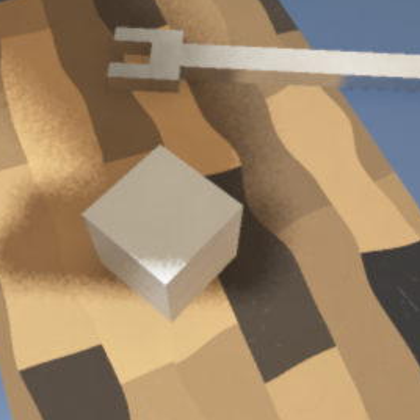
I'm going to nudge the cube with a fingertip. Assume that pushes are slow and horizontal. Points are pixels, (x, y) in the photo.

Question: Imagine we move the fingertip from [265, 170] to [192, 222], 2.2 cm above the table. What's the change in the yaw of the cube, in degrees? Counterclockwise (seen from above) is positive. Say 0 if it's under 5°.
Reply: 0
